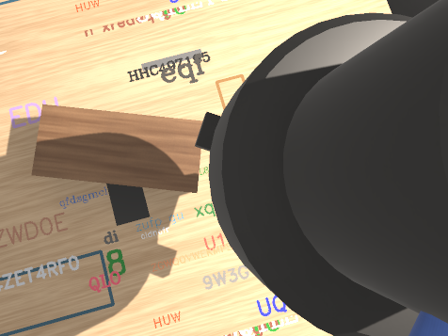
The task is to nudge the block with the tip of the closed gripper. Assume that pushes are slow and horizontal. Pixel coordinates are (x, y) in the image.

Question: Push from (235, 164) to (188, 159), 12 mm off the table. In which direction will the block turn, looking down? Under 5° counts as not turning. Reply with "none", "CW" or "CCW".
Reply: none
